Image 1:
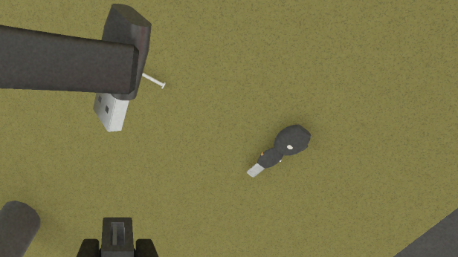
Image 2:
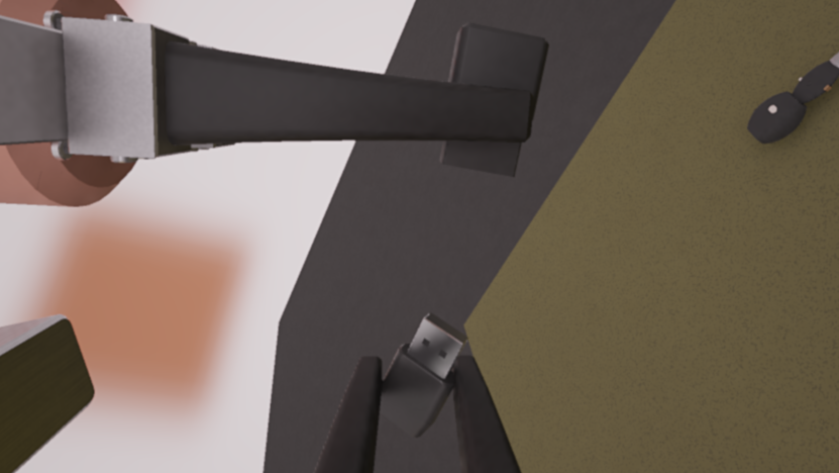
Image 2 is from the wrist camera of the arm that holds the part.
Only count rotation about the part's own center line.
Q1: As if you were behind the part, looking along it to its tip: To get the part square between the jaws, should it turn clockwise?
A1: Yes
